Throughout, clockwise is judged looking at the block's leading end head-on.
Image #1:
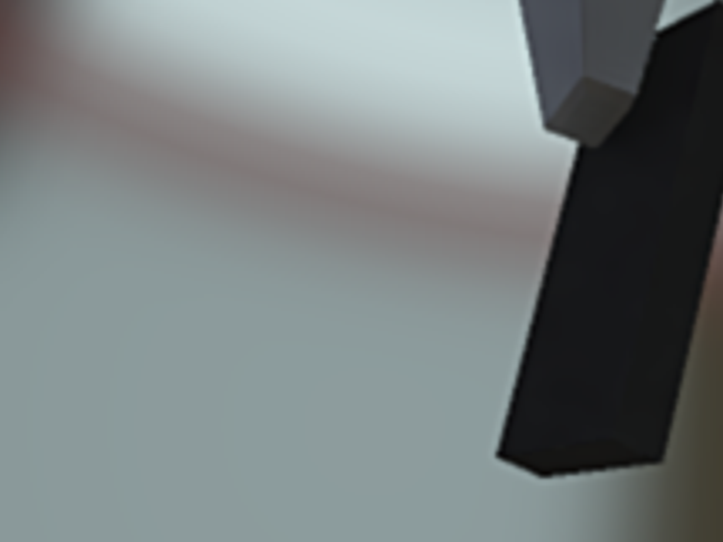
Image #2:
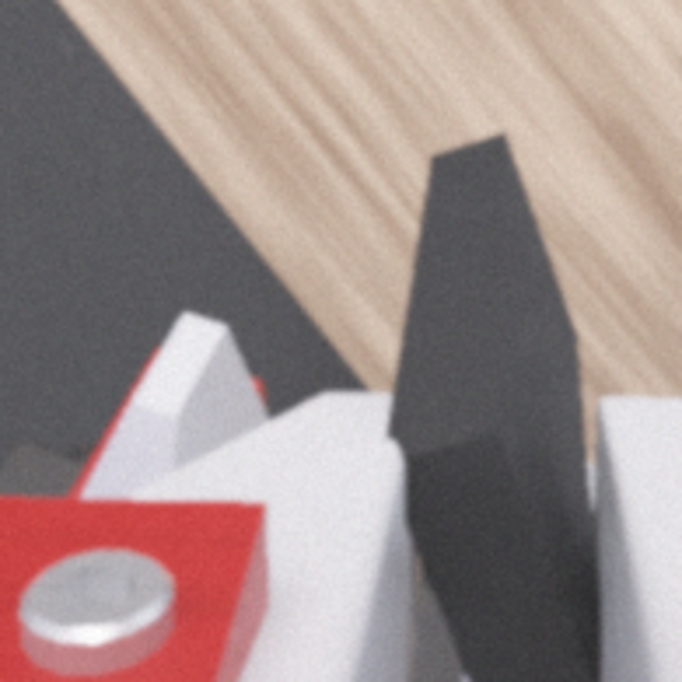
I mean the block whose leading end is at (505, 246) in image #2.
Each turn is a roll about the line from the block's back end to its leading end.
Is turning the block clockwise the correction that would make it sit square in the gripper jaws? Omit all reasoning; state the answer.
No
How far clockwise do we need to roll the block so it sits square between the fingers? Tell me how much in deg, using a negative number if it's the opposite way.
-20
